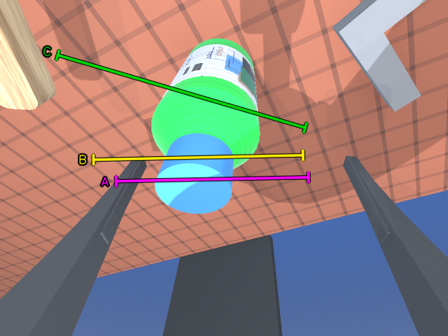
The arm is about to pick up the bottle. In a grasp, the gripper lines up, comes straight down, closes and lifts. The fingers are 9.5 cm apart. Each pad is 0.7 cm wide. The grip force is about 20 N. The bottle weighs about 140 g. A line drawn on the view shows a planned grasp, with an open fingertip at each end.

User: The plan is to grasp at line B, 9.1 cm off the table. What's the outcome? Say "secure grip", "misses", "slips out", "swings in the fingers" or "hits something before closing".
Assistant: secure grip
